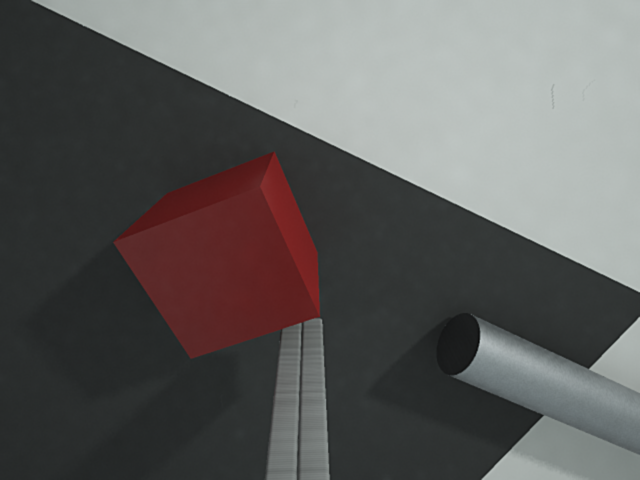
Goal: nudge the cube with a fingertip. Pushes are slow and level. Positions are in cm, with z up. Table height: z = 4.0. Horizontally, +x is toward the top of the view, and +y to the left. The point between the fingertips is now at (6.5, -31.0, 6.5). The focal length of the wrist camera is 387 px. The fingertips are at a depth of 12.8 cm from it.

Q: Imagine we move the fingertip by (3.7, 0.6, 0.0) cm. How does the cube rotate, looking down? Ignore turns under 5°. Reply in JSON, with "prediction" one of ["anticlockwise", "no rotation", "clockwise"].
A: {"prediction": "anticlockwise"}

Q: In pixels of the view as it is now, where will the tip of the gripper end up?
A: (280, 248)

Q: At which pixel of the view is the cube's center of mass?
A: (235, 248)

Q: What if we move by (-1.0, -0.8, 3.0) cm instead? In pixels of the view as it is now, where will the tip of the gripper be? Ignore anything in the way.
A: (332, 451)

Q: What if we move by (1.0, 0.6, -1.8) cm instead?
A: (285, 293)
